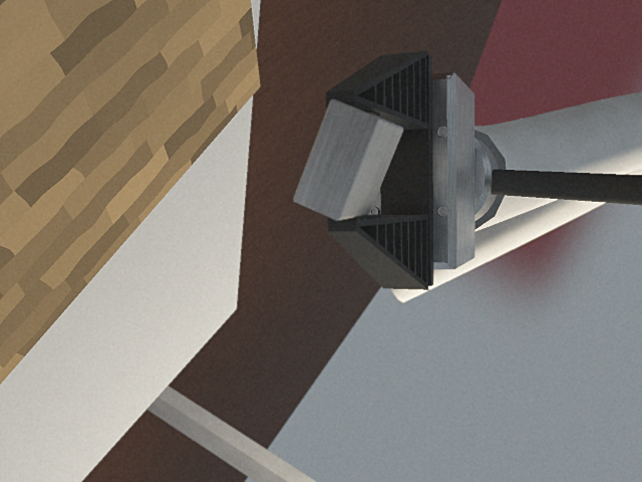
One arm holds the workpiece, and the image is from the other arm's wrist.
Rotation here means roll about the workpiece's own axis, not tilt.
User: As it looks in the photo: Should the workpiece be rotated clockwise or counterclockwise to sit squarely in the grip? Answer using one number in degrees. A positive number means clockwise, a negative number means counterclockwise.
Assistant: -24

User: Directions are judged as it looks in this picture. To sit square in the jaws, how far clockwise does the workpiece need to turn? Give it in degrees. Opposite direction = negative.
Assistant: -24
